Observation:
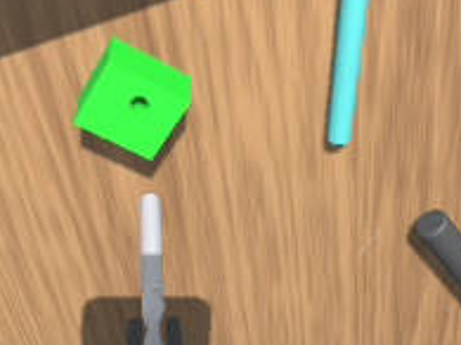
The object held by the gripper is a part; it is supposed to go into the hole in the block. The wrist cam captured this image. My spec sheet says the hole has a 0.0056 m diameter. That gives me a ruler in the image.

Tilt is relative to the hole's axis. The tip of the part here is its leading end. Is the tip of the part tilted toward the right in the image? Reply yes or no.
no
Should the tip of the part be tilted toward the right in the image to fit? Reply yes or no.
yes
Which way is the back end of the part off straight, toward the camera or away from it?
Away from the camera, by 4°.
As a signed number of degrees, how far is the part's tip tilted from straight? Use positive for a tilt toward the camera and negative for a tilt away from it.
+4°
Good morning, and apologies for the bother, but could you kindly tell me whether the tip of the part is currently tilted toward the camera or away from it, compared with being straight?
Toward
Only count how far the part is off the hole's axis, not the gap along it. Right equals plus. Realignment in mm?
-4.2 mm
